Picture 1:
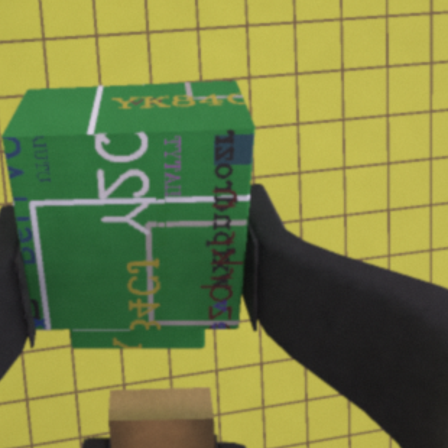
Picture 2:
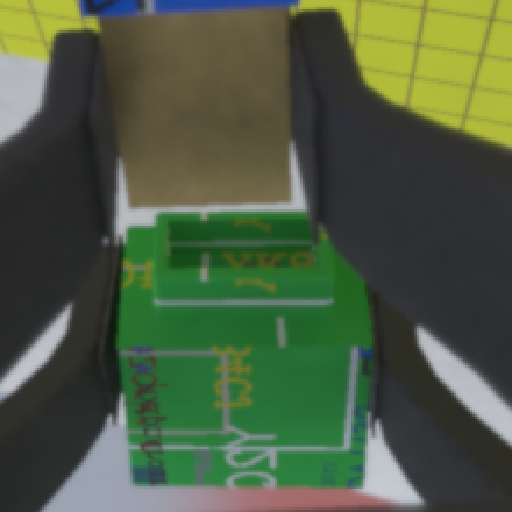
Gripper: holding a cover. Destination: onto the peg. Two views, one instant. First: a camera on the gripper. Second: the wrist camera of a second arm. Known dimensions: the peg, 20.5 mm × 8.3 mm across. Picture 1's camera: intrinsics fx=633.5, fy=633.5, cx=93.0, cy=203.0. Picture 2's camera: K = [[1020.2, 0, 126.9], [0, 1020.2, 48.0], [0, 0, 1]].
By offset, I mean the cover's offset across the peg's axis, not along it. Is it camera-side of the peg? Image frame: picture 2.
No.
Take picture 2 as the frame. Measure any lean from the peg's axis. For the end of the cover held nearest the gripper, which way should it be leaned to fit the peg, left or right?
right
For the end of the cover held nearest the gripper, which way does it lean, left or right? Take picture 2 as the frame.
left
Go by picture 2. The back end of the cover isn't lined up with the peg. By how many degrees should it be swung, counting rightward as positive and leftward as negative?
+2°
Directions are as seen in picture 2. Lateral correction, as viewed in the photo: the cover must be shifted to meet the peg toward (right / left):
Left
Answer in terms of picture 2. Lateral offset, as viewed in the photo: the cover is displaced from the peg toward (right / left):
Right
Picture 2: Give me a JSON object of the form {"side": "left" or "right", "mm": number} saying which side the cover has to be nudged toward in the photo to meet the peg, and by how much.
{"side": "left", "mm": 3}
